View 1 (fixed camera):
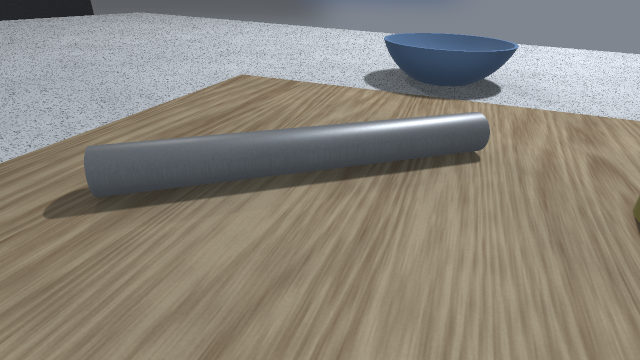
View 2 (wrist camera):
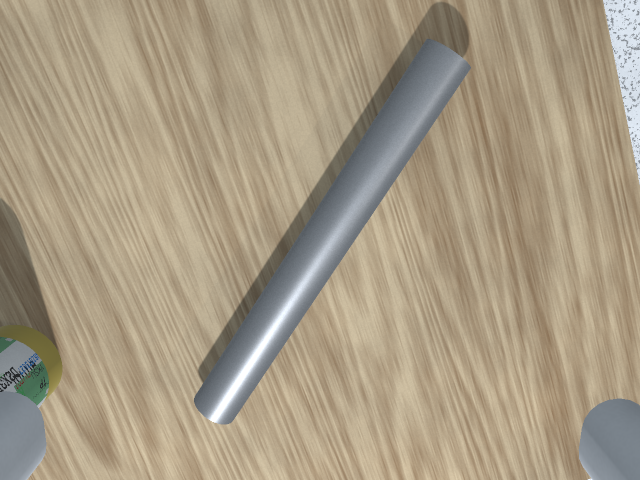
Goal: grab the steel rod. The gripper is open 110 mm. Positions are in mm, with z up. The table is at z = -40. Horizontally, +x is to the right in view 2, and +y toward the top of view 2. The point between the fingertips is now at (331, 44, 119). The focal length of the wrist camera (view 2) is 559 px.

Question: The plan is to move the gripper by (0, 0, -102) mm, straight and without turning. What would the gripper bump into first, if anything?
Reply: Nothing

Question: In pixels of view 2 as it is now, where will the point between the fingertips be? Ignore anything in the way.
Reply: (315, 280)
